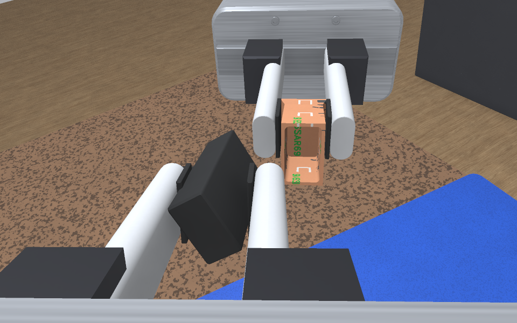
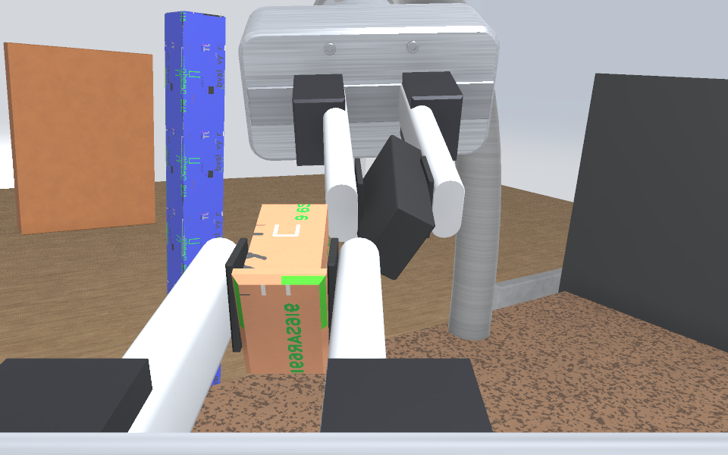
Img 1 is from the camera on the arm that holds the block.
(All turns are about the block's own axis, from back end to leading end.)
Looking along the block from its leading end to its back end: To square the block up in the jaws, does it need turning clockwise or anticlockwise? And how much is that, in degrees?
Anticlockwise, 29.9 deg
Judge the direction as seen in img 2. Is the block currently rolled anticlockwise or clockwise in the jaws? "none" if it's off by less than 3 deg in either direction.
Clockwise
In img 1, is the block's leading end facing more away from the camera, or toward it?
Away
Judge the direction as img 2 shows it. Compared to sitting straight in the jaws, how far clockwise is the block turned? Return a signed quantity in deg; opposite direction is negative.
+29.9
